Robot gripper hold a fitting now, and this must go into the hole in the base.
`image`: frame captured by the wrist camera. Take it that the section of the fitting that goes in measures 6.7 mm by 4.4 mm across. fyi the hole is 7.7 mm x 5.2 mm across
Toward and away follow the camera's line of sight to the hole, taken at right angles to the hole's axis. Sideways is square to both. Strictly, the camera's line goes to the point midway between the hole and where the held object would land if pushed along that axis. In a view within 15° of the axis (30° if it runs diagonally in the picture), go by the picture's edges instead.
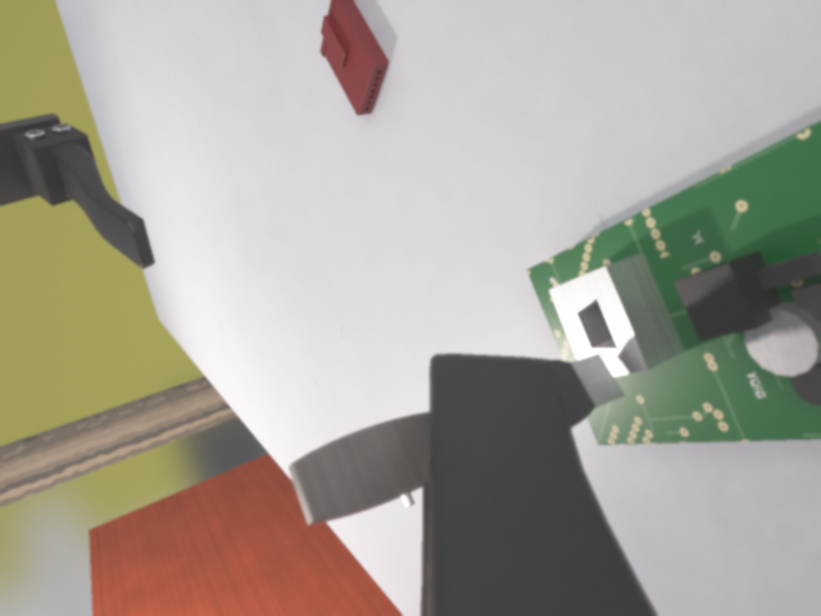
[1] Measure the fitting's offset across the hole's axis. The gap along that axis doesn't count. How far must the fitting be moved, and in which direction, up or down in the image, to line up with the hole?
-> 7.1 mm up
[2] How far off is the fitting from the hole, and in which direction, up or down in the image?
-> 7.1 mm down
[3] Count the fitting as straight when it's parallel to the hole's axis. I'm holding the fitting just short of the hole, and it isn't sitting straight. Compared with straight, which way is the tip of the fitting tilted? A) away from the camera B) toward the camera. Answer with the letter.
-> A
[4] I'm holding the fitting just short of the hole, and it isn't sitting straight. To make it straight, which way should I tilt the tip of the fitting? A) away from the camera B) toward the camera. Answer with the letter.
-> B
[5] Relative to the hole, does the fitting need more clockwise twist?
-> Yes.
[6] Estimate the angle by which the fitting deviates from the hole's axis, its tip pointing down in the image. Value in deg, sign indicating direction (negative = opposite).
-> 4
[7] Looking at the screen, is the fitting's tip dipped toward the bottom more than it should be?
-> Yes
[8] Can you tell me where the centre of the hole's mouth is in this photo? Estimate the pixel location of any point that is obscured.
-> [595, 327]
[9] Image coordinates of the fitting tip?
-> [602, 380]
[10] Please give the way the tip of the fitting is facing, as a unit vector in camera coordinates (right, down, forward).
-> [0.83, -0.18, 0.52]
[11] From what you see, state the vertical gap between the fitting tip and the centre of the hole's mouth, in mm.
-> 2.5
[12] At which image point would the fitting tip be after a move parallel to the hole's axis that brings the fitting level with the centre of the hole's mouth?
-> [615, 373]
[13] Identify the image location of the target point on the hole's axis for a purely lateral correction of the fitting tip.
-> [582, 332]
